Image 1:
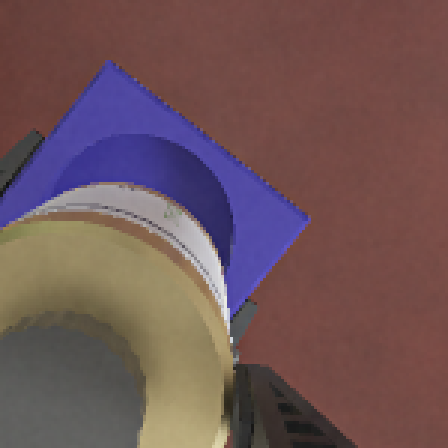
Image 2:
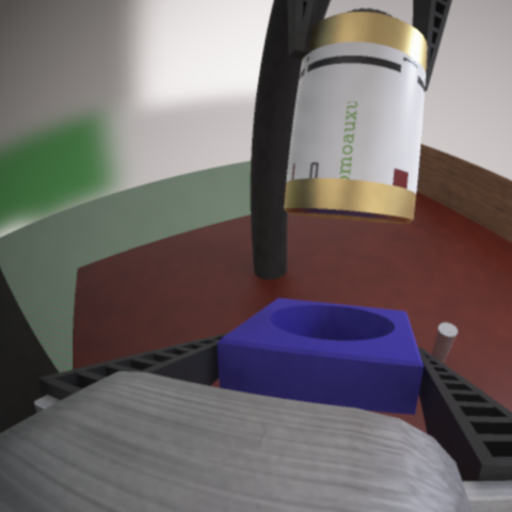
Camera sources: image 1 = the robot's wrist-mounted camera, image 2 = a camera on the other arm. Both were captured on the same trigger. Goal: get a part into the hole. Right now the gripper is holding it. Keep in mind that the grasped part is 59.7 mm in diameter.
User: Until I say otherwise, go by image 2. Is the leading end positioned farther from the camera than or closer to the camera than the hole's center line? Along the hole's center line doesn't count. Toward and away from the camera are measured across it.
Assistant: Closer

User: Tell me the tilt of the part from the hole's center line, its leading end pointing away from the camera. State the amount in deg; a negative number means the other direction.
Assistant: 0

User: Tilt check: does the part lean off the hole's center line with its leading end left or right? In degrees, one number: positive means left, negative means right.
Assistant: 0
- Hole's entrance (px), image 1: (134, 234)
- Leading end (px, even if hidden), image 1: (113, 292)
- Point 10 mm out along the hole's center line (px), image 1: (131, 238)
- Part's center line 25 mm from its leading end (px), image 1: (103, 312)
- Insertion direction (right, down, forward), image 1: [0.03, -0.17, 0.99]
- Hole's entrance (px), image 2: (332, 319)
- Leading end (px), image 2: (348, 218)
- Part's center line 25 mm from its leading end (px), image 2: (353, 165)
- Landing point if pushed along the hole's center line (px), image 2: (339, 325)
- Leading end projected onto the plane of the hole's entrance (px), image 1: (129, 262)

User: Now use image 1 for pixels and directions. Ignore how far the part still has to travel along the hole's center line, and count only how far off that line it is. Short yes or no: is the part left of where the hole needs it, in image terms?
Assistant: Yes

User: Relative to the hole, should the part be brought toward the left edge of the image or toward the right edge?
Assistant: It should be brought toward the right edge.
